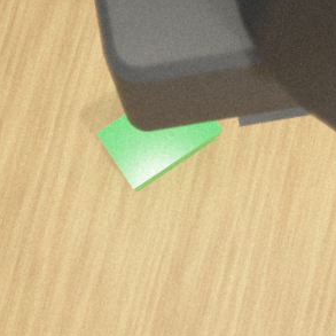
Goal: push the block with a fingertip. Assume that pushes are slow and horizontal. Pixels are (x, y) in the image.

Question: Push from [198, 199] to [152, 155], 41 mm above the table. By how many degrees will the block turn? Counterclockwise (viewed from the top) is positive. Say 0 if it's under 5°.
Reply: -21
